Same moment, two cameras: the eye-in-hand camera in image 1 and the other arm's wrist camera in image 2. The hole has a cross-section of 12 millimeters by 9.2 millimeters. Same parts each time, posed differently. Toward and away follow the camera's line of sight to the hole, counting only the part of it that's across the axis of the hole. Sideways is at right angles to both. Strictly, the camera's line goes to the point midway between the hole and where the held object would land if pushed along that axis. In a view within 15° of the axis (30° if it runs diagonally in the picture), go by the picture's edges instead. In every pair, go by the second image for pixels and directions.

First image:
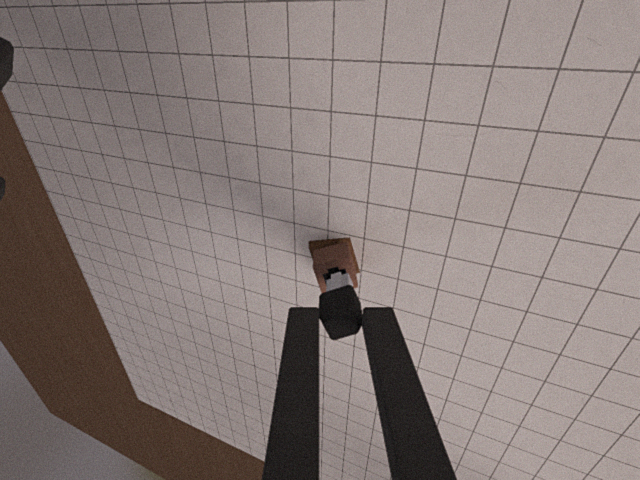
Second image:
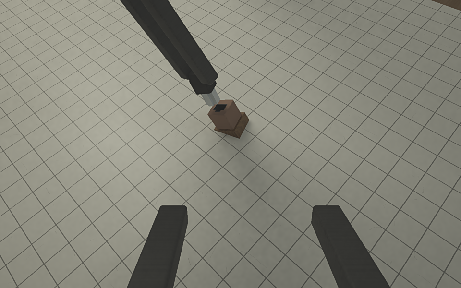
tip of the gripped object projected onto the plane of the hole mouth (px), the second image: (217, 108)

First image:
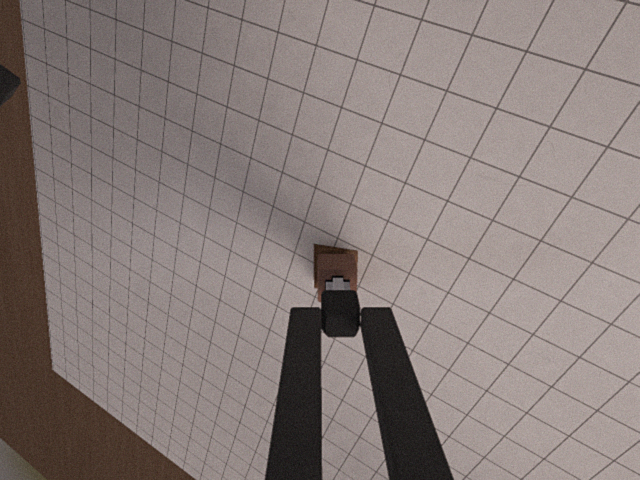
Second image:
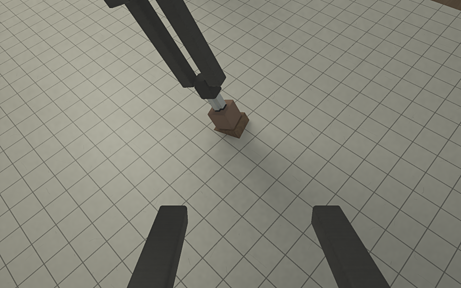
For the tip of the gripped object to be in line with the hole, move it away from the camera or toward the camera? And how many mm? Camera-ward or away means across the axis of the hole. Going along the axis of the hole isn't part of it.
0 mm
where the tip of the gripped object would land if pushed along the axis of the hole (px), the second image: (220, 107)
